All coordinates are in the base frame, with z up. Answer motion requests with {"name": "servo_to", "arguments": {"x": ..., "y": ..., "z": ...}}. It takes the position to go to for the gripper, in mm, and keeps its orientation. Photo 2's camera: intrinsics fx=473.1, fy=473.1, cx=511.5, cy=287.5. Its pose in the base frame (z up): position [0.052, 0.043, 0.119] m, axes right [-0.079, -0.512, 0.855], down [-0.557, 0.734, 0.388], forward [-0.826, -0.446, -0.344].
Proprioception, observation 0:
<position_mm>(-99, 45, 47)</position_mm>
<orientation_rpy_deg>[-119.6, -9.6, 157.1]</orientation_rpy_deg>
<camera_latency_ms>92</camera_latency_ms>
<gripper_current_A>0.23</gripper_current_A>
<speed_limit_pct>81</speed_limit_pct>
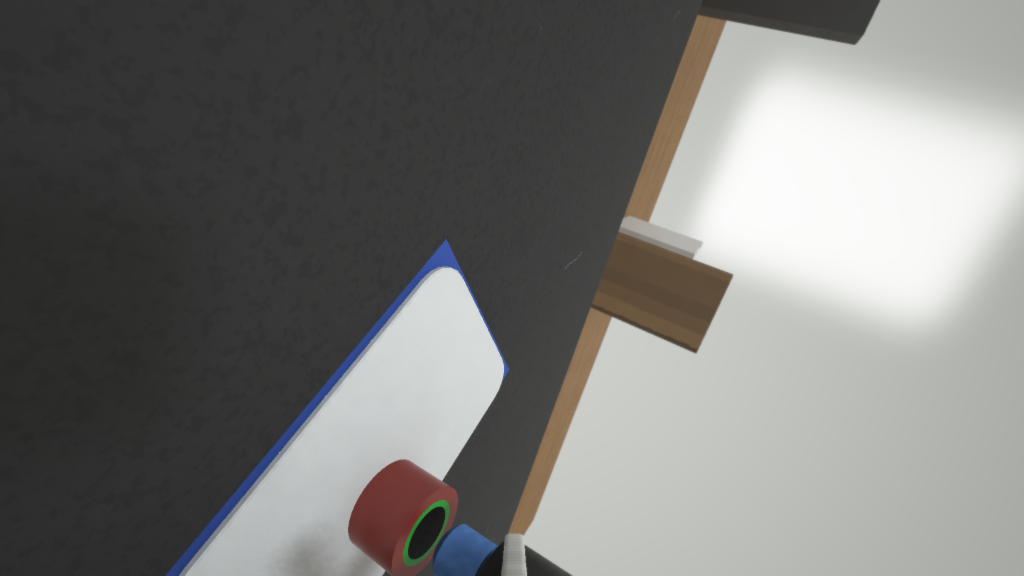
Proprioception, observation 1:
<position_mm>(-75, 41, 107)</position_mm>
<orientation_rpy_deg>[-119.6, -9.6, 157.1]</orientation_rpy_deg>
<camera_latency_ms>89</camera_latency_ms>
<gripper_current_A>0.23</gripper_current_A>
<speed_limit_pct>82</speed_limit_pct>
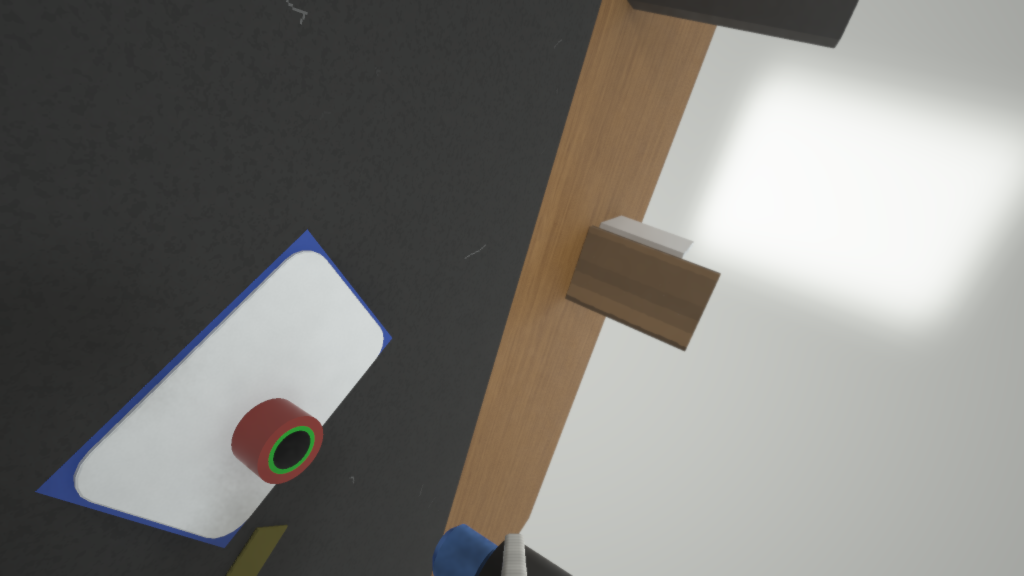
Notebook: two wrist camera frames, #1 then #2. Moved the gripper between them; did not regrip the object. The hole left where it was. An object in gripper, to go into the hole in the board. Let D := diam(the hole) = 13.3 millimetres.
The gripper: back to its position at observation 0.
{"name": "servo_to", "arguments": {"x": -99, "y": 45, "z": 47}}
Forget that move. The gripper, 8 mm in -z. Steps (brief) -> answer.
Now at (-75, 41, 107)
Move by (0, 0, -8)
x: -75 + 0 = -75
y: 41 + 0 = 41
z: 107 - 8 = 99
=> {"name": "servo_to", "arguments": {"x": -75, "y": 41, "z": 99}}
